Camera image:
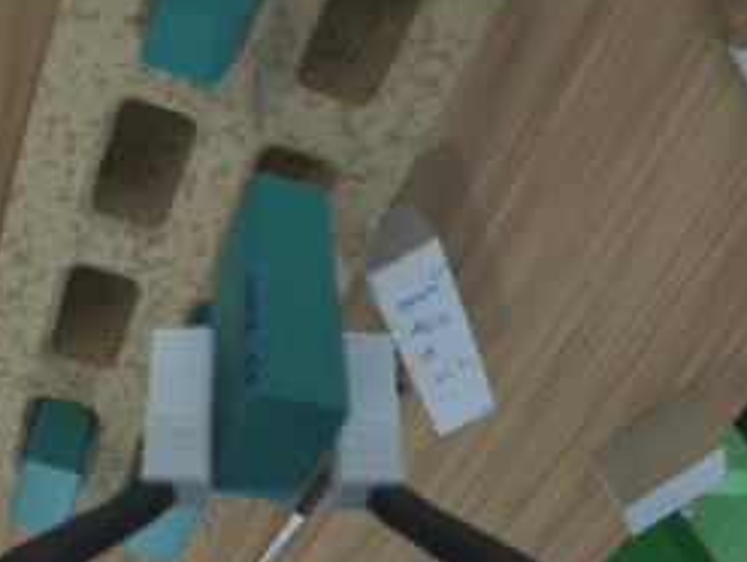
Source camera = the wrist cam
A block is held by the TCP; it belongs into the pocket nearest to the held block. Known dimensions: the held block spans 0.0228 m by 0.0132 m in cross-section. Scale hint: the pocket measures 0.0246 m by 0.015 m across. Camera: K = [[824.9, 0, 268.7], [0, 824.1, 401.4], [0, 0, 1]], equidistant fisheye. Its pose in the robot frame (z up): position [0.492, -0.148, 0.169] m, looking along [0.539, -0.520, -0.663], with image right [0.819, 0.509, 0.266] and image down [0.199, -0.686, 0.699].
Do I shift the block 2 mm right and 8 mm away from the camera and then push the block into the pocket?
Not yet. Swing the block's back end 10° towards the camera, pivoting on its tip. Twist it 3° clockwise, as seen from its back end. Then make that move, and slide it straight in.
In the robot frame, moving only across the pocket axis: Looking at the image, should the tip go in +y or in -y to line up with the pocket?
-y
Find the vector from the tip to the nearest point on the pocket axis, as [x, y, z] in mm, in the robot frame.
[5.7, -5.2, 1.3]
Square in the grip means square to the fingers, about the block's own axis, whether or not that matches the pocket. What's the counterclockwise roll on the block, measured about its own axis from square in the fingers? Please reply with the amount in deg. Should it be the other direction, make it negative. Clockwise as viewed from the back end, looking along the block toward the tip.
-15
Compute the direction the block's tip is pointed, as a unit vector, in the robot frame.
[0.17, 0.20, -0.96]
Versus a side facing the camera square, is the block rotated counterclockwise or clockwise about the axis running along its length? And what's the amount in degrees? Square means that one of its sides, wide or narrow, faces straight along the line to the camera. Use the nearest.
19° clockwise
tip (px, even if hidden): [268, 232]
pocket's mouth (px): [279, 215]
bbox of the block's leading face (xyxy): [214, 170, 327, 287]
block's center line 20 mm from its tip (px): [270, 321]
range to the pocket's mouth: 15.4 cm
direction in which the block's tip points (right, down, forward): [-0.02, -0.78, 0.63]
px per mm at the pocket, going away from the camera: 4.7
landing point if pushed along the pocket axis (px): [266, 179]
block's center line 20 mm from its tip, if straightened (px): [270, 301]
